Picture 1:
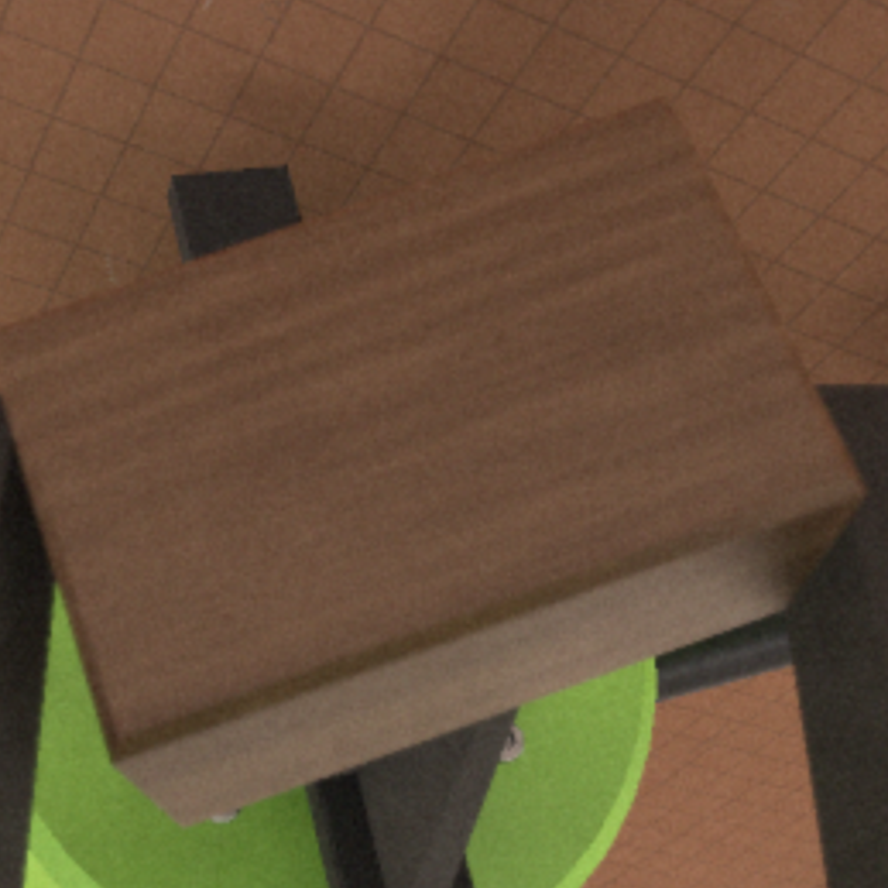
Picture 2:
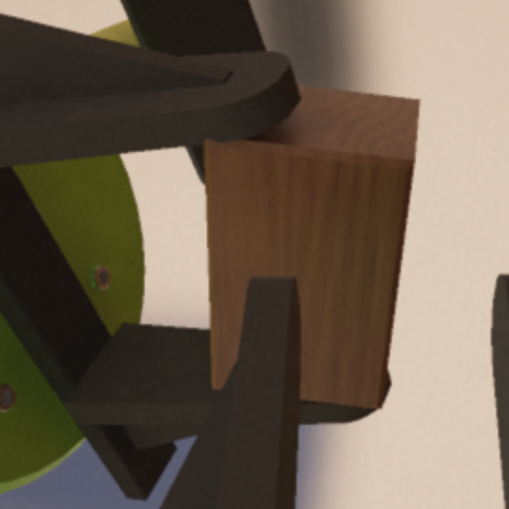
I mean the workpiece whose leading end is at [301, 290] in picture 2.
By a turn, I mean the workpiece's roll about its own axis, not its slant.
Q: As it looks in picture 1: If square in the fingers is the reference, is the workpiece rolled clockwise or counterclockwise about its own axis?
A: Counterclockwise

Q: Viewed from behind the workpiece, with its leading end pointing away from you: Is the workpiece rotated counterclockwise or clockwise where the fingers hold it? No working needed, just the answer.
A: Counterclockwise
